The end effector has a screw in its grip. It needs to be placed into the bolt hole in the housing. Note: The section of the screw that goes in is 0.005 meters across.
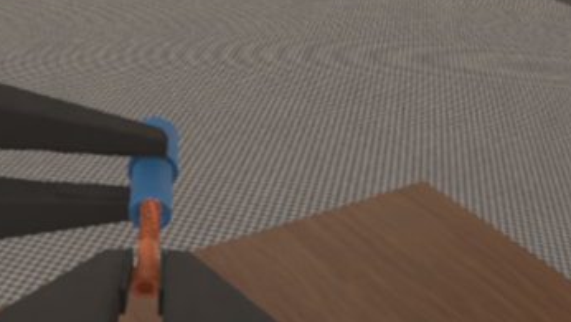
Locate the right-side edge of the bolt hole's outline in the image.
(162, 216)
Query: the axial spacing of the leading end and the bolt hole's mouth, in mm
2.3
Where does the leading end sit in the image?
(150, 205)
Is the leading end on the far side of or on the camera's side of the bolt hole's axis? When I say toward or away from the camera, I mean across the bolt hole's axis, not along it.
camera's side
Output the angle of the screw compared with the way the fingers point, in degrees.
29
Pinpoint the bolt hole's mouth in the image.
(150, 215)
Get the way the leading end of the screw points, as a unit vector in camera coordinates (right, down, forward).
[0.02, -0.63, 0.77]
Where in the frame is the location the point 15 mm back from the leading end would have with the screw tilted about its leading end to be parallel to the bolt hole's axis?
(148, 248)
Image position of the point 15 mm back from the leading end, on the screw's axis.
(148, 248)
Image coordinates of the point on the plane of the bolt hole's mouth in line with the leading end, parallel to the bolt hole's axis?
(151, 199)
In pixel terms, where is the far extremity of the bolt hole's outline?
(149, 224)
